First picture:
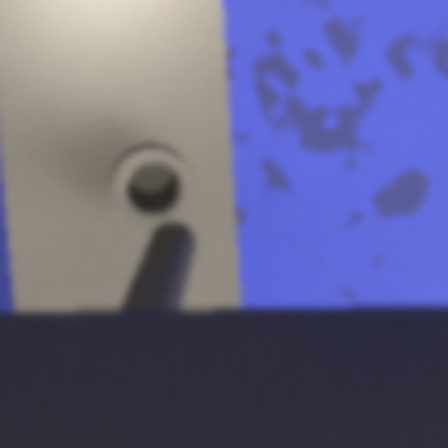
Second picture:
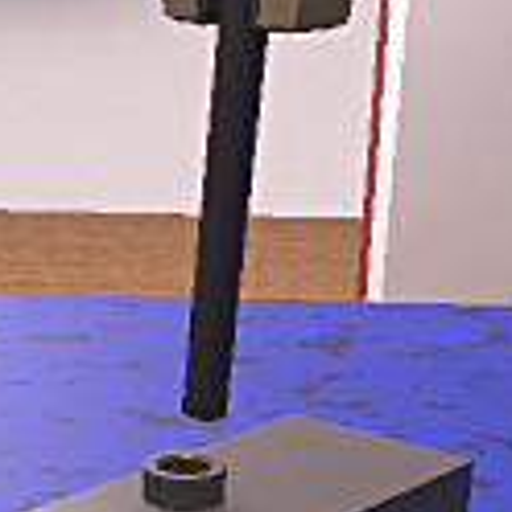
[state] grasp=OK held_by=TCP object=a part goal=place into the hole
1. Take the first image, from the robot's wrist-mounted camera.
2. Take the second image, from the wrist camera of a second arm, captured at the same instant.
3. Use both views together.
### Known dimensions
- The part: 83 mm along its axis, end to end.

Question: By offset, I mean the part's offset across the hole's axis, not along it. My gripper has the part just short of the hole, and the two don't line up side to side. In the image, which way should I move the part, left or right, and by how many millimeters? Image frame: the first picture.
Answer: Left, 2.9 mm

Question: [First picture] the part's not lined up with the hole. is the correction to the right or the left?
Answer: to the left

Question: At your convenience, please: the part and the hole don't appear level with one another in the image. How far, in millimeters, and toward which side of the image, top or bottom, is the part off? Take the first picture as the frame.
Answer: Toward the bottom, 6.9 mm

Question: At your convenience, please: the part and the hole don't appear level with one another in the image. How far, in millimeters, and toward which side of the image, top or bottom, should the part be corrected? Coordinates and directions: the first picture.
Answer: Toward the top, 6.9 mm

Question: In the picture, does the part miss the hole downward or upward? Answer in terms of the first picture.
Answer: It misses downward in the picture.

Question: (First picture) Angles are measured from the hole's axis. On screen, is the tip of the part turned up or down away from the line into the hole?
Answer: down

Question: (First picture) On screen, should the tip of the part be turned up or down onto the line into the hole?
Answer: up

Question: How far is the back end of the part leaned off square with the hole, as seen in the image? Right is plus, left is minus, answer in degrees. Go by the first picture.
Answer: -7°
